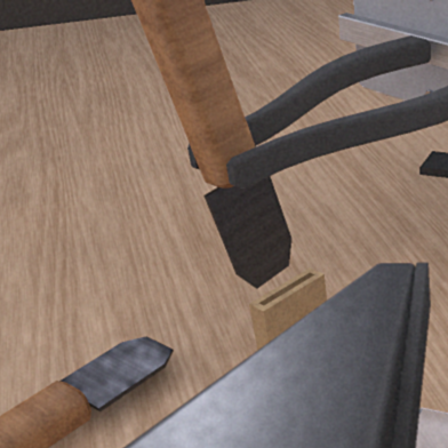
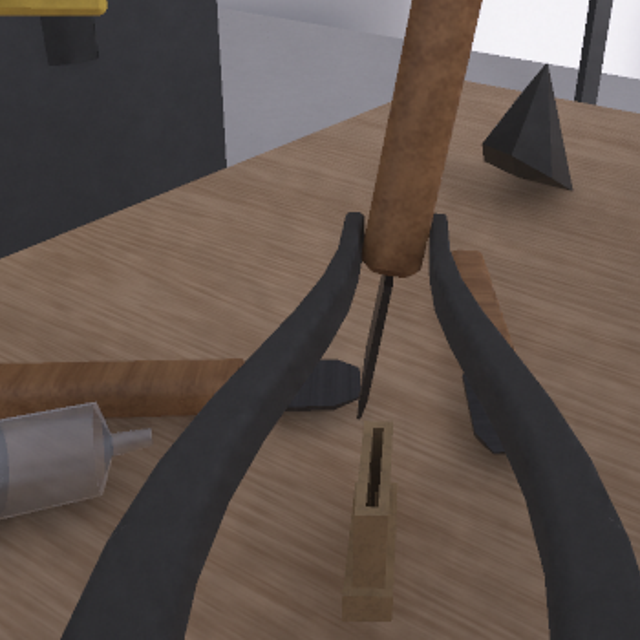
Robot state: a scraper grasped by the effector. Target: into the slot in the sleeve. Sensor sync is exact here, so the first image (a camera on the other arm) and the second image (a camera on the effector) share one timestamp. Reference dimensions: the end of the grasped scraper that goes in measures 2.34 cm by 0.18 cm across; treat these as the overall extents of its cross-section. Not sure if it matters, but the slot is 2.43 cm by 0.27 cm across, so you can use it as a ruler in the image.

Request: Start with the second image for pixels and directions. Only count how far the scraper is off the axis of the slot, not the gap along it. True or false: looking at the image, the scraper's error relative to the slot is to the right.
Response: False
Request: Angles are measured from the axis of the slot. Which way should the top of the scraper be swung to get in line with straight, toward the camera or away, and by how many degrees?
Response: Toward the camera, 6°
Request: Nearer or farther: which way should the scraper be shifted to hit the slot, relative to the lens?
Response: Nearer
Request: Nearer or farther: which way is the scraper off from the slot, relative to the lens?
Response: Farther
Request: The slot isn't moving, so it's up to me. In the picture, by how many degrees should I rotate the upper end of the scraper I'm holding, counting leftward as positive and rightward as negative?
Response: 9°
